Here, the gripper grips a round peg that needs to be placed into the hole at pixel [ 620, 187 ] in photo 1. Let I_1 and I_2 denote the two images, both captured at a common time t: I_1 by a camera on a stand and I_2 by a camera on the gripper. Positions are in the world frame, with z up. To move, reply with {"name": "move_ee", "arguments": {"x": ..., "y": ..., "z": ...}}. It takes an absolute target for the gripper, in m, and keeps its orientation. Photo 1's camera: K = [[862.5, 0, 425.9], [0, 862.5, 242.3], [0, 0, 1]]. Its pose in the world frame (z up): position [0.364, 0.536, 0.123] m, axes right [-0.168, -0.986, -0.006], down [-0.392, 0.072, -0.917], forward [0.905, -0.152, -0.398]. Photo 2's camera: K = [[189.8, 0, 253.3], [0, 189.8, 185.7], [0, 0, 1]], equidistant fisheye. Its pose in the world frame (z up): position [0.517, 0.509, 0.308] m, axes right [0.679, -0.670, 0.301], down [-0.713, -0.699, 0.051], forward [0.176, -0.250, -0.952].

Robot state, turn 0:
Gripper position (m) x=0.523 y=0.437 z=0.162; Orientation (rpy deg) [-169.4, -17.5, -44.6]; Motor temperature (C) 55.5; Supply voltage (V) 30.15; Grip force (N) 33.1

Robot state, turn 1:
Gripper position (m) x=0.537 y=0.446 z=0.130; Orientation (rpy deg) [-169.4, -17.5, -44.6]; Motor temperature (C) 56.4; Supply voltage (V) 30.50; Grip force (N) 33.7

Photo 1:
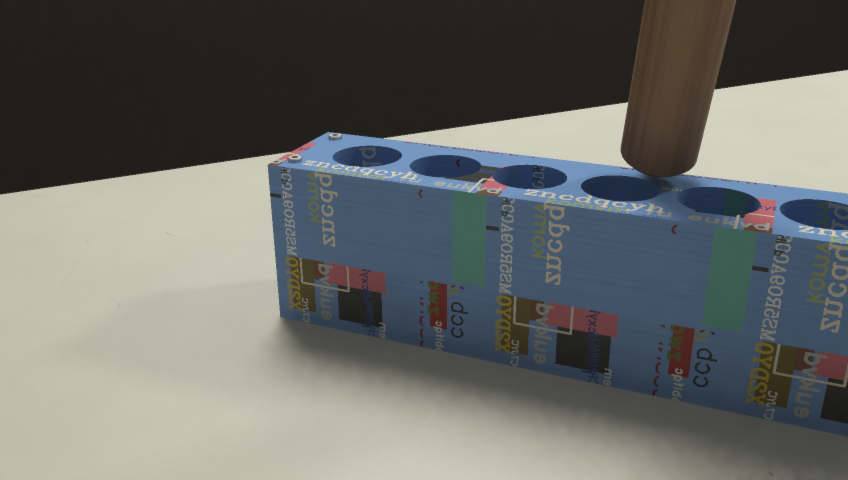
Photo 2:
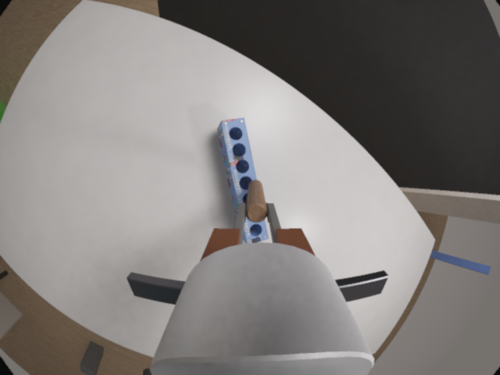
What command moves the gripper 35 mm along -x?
{"name": "move_ee", "arguments": {"x": 0.502, "y": 0.446, "z": 0.130}}
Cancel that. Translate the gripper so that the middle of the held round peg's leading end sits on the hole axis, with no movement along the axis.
{"name": "move_ee", "arguments": {"x": 0.531, "y": 0.458, "z": 0.130}}
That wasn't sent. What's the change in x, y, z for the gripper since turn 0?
x=0.014 y=0.009 z=-0.032
